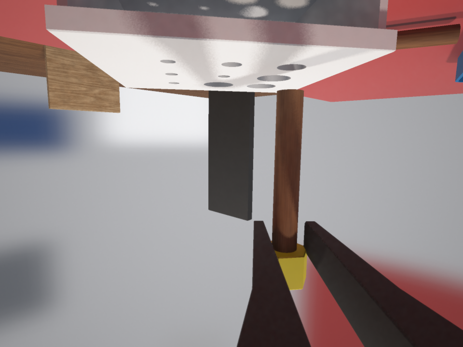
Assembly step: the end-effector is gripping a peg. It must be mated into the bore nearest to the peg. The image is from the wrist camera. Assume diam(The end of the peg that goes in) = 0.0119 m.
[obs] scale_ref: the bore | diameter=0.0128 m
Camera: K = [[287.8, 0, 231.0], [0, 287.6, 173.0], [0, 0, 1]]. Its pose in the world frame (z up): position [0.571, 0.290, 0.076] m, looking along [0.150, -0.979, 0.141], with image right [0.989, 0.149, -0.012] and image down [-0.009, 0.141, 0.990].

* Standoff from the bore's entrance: 10.1 mm
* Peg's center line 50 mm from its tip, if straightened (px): [285, 200]
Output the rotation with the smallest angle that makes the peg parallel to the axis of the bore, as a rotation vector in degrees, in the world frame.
[0, 0, 0]
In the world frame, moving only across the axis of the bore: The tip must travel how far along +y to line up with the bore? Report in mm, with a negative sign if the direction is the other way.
+0.3
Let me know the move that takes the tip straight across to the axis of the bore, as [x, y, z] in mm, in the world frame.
[0.0, 0.3, 0.0]
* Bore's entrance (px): [291, 67]
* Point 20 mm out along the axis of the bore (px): [289, 113]
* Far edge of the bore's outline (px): [291, 70]
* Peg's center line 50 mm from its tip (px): [285, 200]
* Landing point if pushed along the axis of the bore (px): [291, 67]
